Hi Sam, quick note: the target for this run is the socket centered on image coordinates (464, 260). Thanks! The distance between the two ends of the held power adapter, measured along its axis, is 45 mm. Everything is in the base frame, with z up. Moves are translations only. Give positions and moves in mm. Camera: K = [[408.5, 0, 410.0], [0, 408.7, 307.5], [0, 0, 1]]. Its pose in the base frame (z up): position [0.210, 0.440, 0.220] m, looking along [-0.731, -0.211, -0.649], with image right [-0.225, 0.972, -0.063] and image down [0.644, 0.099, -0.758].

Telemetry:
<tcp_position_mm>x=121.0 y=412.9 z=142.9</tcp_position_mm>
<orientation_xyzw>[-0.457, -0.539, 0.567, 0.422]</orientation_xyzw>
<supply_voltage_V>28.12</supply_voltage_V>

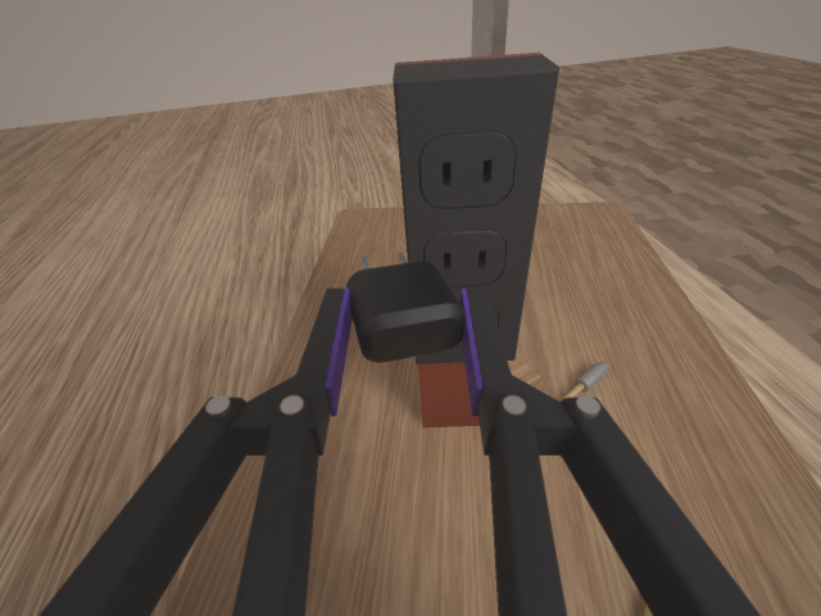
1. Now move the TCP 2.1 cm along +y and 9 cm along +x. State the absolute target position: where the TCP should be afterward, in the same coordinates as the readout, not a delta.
x=211.0 y=433.9 z=142.9
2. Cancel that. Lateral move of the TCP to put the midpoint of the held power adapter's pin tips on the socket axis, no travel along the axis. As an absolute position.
x=114.3 y=441.7 z=138.2
